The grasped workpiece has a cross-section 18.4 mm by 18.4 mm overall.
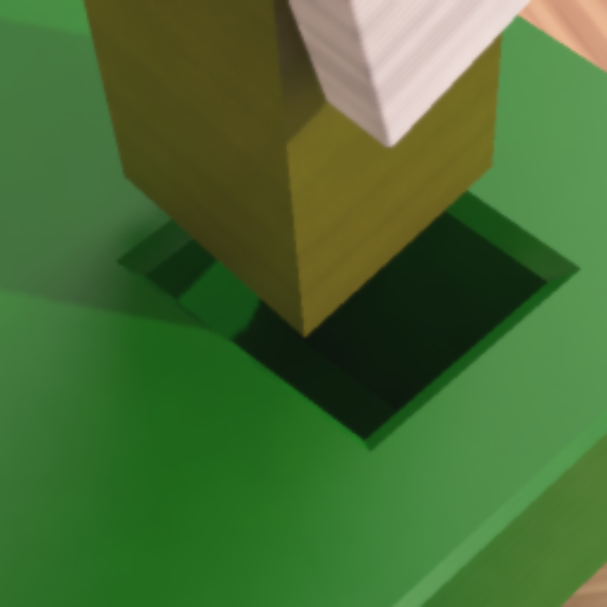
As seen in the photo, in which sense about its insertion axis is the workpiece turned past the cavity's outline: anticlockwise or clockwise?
clockwise
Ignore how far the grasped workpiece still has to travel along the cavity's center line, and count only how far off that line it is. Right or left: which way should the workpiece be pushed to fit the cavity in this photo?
It should be pushed to the right.
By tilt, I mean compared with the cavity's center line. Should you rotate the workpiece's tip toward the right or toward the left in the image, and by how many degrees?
Toward the left, 7°
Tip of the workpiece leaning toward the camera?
No
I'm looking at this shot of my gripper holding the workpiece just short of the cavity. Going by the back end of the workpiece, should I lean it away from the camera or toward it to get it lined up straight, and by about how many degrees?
Away from the camera, 15°
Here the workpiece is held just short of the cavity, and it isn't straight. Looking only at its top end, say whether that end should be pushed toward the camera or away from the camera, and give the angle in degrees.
Away from the camera, 15°
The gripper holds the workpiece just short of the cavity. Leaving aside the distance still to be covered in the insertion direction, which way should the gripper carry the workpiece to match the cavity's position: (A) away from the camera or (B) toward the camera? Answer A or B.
B
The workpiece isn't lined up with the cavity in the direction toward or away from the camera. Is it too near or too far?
Too far
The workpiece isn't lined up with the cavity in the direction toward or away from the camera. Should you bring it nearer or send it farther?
Nearer
